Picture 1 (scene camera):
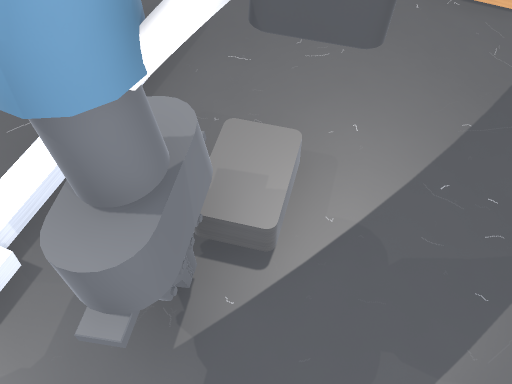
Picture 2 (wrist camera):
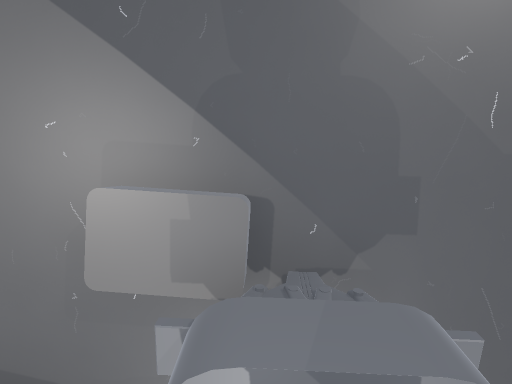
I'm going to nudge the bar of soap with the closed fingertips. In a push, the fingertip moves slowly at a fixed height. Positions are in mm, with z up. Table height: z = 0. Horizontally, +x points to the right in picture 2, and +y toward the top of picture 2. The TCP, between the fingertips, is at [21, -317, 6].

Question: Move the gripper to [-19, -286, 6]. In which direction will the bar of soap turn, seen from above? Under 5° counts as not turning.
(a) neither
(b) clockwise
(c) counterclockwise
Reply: c

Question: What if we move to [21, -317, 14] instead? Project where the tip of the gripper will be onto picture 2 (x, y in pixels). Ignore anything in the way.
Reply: [303, 296]
